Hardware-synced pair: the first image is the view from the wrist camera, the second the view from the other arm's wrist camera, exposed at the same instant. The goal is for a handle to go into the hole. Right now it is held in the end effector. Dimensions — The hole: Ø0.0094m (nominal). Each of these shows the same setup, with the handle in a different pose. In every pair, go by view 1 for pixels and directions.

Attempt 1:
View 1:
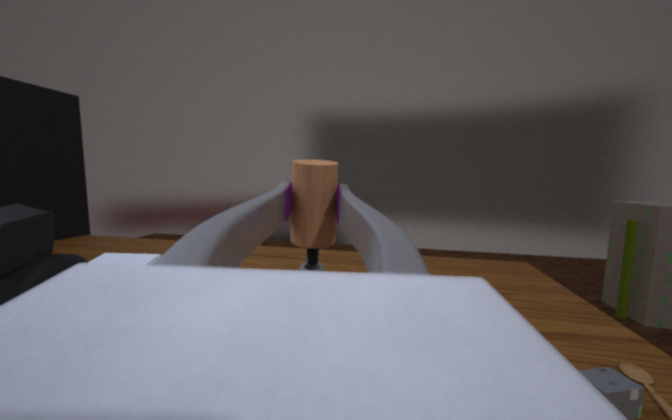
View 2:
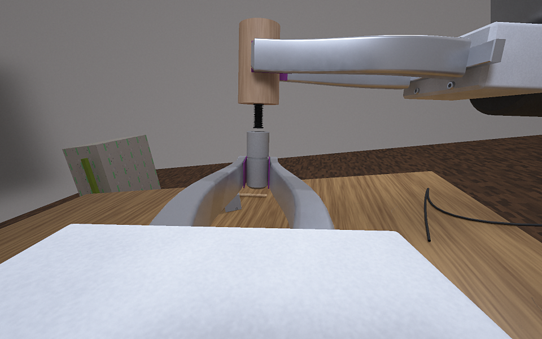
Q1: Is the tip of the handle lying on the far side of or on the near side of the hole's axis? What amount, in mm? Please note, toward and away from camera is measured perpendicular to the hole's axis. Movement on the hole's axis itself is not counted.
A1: 0.0 mm
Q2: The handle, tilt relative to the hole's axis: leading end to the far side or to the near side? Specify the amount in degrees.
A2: near side, 0.2°
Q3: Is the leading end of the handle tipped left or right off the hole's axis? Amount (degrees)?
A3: right, 0.2°
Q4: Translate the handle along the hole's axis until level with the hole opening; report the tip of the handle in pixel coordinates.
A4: (312, 266)
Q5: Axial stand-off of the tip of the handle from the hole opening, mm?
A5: 2.4 mm

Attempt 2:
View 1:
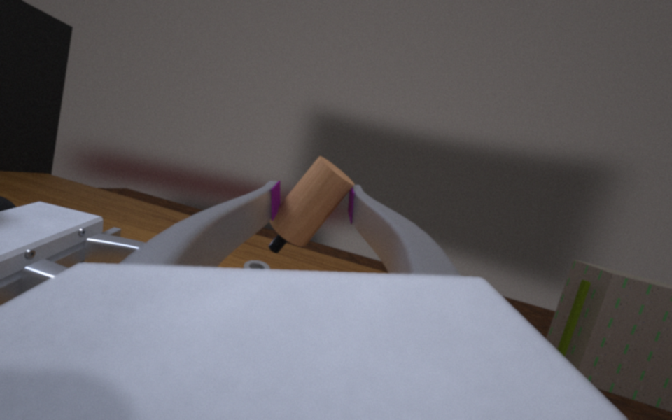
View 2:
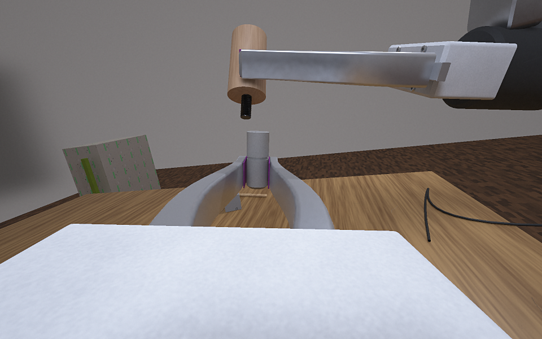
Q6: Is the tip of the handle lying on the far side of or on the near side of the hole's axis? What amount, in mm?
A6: far side, 8.8 mm
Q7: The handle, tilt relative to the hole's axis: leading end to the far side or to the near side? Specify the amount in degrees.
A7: far side, 2.9°
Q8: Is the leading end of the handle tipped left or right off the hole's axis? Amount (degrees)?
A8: left, 21.8°
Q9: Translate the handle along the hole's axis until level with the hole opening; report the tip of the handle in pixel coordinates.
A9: (270, 262)
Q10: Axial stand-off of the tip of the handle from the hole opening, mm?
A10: 9.4 mm

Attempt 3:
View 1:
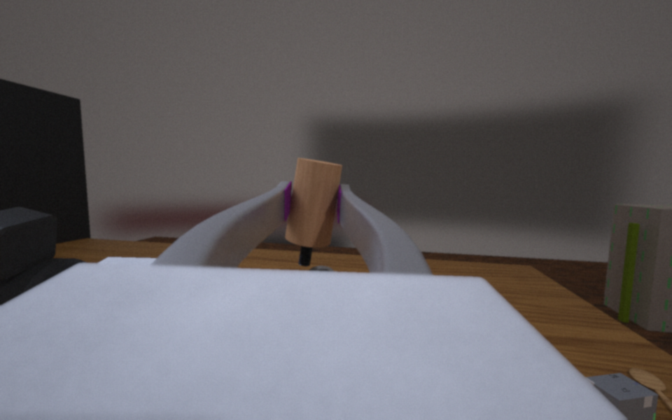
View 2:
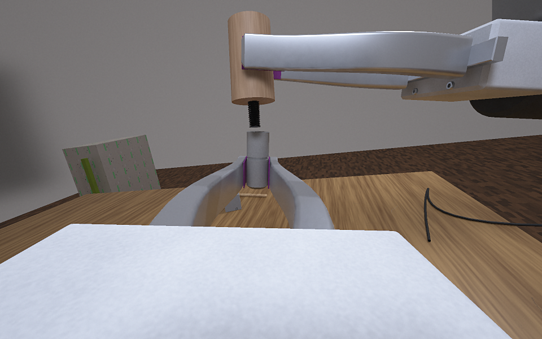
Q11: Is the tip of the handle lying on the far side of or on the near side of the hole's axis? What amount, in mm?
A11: far side, 2.4 mm
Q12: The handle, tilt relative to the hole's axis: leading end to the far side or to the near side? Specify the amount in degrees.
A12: near side, 4.2°
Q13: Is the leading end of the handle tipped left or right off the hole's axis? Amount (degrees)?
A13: left, 6.7°
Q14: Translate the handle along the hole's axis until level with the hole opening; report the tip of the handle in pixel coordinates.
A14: (304, 269)
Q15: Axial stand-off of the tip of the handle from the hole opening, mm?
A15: 3.4 mm
